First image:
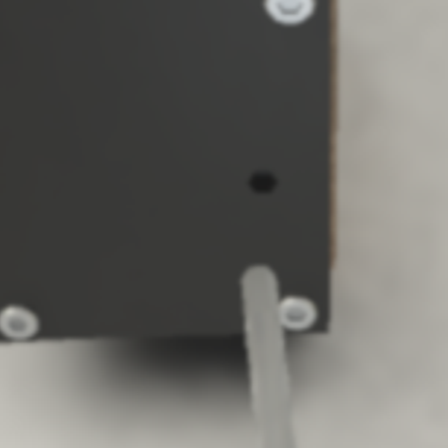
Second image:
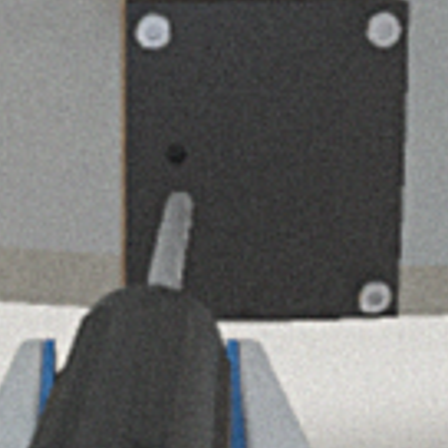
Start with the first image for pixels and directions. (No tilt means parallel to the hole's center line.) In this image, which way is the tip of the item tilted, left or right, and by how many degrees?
Left, 5.0 degrees

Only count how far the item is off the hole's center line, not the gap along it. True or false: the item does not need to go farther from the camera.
False
